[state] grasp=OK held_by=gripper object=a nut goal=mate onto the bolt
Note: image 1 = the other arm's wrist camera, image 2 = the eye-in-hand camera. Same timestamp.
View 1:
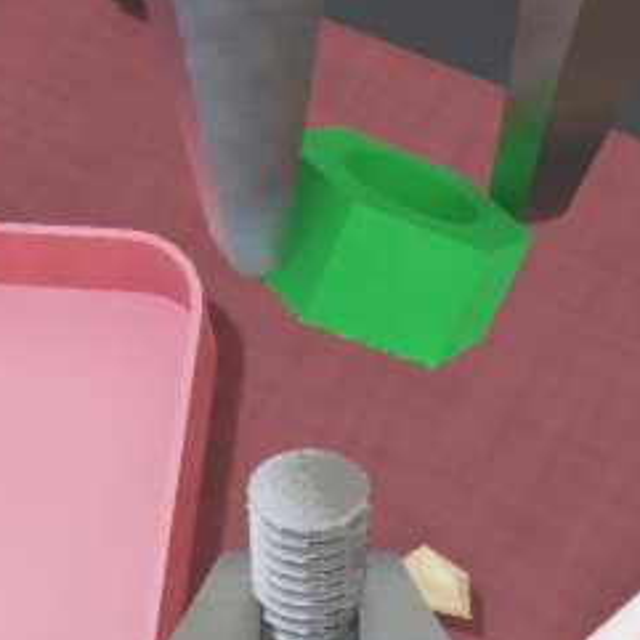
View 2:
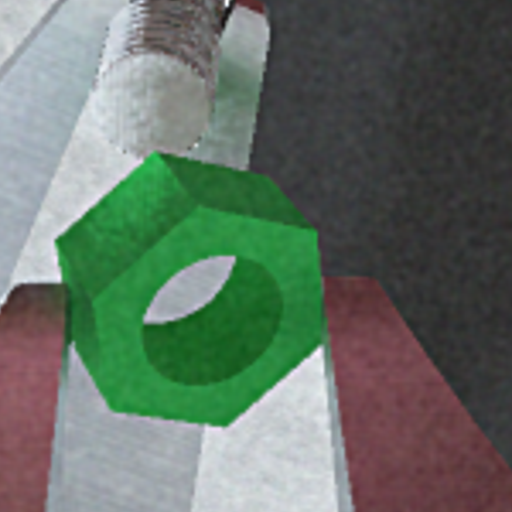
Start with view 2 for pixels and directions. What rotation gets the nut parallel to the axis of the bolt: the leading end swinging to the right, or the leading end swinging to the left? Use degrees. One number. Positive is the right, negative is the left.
24
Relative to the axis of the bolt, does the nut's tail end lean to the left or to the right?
right
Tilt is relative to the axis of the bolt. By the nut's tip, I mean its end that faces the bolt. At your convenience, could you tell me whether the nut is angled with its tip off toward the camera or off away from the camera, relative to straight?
Away
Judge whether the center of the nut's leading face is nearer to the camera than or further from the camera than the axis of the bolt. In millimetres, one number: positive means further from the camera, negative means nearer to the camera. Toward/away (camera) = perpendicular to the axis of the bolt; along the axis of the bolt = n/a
2.7
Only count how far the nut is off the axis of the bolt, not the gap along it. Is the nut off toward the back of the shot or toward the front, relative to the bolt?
Toward the back
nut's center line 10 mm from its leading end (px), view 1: [409, 188]
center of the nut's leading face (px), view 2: [169, 260]
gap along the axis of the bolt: 21.8 mm
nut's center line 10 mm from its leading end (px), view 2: [212, 320]
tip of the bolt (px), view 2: [151, 108]
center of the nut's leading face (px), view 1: [360, 298]
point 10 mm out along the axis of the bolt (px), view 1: [309, 400]
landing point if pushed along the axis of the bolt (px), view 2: [185, 139]
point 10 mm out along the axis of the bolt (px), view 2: [142, 159]
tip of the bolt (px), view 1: [309, 485]
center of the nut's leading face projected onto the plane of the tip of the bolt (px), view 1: [354, 496]
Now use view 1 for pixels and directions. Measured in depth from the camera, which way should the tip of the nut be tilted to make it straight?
Away from the camera
